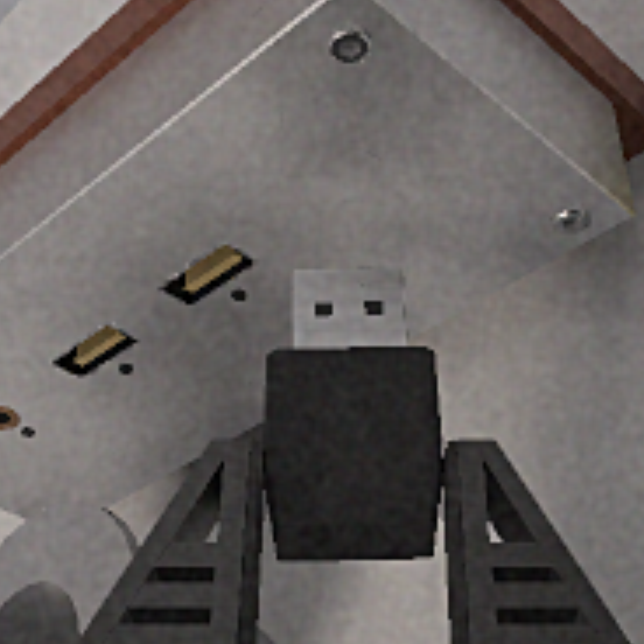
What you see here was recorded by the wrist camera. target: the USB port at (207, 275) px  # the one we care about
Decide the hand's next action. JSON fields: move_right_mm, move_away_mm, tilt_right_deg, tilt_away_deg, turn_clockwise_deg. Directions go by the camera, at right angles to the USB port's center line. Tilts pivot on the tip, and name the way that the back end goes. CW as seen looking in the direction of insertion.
{"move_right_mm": -16.4, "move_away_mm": 14.3, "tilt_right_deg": -1, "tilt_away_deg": 1, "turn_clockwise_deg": -44}
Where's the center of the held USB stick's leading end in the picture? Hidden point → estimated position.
(347, 280)
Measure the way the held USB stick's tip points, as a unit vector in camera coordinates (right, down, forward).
[-0.03, -0.76, 0.65]
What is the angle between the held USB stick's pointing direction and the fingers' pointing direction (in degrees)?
1°
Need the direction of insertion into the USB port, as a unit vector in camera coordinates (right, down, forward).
[-0.01, -0.77, 0.64]
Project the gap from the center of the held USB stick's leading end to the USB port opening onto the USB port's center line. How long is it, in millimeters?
11 mm
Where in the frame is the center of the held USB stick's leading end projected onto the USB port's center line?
(200, 349)
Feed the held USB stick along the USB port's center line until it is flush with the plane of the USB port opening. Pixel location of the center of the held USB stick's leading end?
(347, 204)
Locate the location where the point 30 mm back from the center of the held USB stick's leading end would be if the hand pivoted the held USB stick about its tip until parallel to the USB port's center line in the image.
(349, 528)
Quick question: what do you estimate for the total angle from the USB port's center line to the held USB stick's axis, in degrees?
1°
